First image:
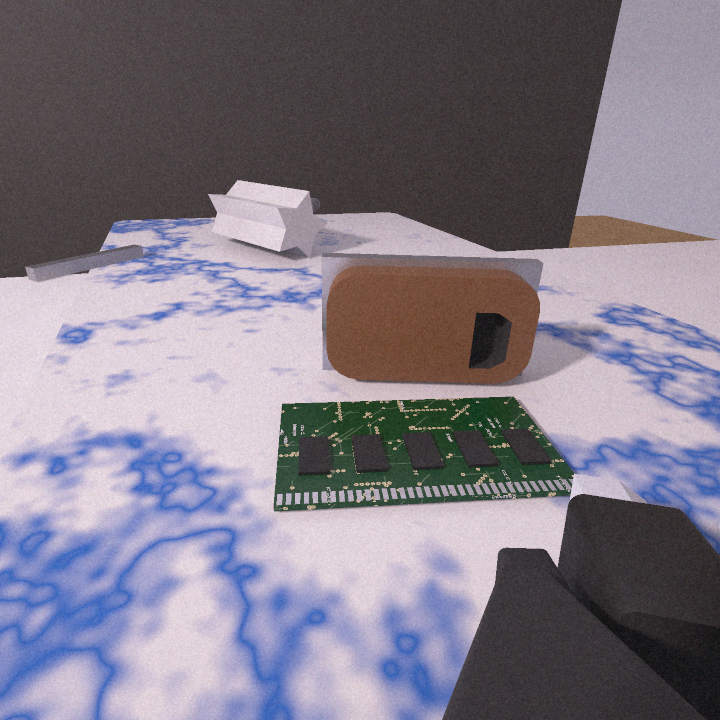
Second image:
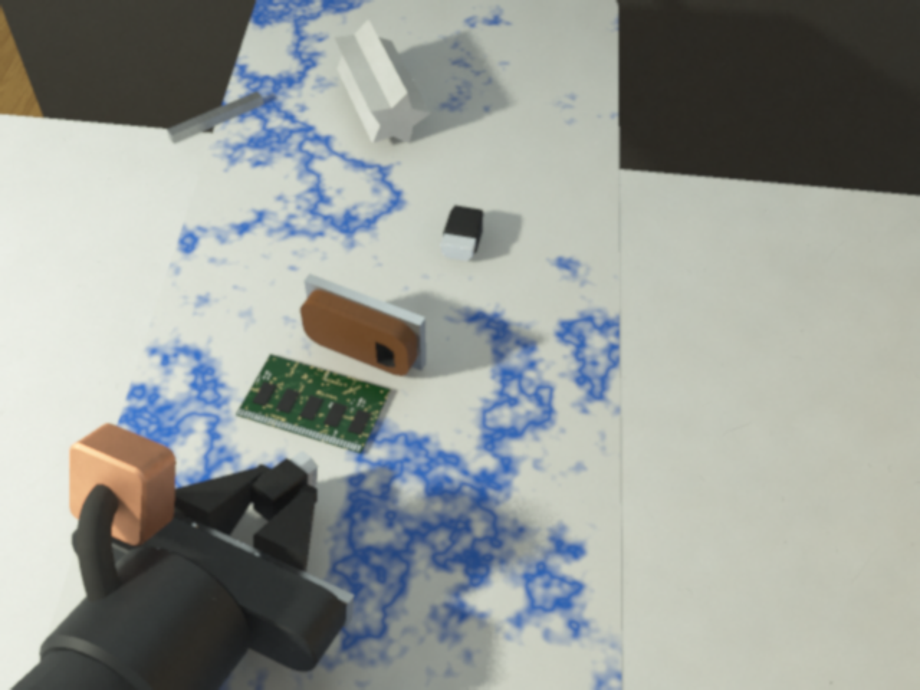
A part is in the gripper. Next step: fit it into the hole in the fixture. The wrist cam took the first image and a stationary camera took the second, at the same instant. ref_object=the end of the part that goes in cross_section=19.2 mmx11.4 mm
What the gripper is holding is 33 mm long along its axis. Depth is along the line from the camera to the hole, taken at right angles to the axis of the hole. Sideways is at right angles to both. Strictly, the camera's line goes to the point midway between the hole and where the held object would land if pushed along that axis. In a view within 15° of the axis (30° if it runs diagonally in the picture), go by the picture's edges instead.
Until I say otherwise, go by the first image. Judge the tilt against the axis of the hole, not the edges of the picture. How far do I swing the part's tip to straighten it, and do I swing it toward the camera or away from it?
18°, toward the camera
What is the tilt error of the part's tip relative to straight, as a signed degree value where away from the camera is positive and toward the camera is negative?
+18°
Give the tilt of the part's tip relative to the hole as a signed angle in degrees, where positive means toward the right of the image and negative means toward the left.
+3°
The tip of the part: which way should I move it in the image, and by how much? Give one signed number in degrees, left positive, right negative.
3°
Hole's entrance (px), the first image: x=490, y=341
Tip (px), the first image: x=600, y=530
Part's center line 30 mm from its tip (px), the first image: x=669, y=679
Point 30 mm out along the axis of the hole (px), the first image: x=517, y=386
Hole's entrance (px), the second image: x=385, y=355
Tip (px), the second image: x=309, y=469
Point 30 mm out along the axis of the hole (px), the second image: x=358, y=396
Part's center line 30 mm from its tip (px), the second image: x=266, y=501
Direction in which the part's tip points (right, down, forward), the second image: [0.62, -0.46, 0.64]
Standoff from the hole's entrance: 80 mm
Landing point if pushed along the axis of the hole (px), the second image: x=384, y=355
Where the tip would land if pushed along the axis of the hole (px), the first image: x=489, y=341
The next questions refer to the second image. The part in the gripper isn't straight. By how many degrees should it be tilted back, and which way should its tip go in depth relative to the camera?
7°, tip toward the camera
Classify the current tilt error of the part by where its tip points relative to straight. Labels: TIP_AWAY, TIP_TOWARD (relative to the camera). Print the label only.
TIP_AWAY
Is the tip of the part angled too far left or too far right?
Too far right
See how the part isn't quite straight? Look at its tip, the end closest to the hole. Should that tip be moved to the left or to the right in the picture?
Left
